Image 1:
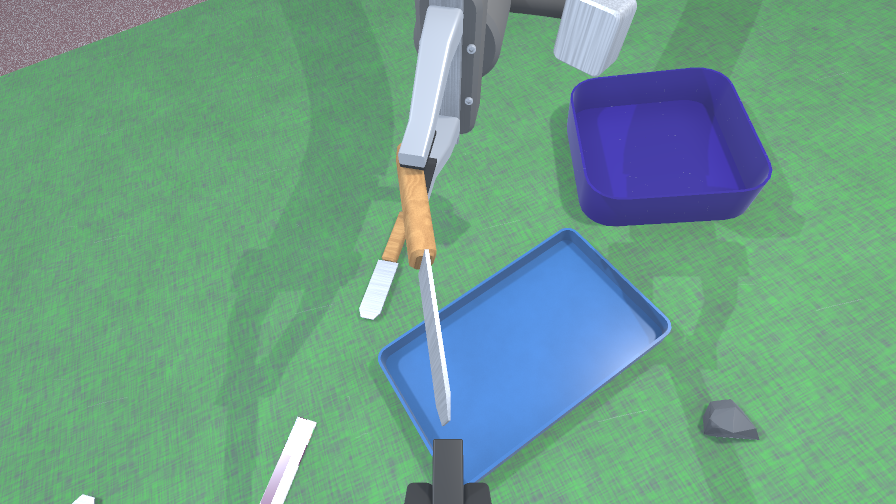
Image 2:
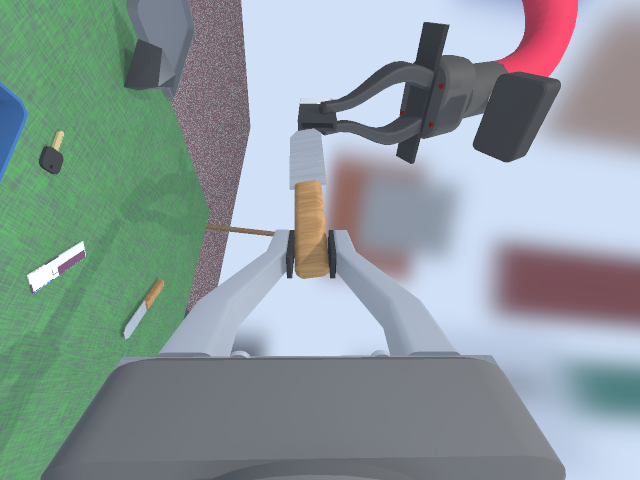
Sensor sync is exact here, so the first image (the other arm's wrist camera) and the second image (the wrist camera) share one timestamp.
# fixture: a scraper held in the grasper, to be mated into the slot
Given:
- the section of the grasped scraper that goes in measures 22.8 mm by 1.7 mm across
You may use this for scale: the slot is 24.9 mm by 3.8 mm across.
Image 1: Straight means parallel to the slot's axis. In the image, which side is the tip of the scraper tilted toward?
Right
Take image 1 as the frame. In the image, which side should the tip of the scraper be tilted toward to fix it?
Left
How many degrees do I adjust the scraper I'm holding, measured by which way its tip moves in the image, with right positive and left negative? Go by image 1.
-9°
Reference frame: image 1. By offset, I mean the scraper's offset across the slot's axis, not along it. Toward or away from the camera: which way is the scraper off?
Away from the camera
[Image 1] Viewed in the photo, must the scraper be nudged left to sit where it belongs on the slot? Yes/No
No
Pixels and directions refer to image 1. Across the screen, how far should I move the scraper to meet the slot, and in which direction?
0.6 mm to the right
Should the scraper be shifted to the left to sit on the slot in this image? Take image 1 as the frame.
No
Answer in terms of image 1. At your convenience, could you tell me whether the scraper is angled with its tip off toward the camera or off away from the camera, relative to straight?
Away
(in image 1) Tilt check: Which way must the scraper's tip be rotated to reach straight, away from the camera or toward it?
The tip must be rotated 3° toward the camera.
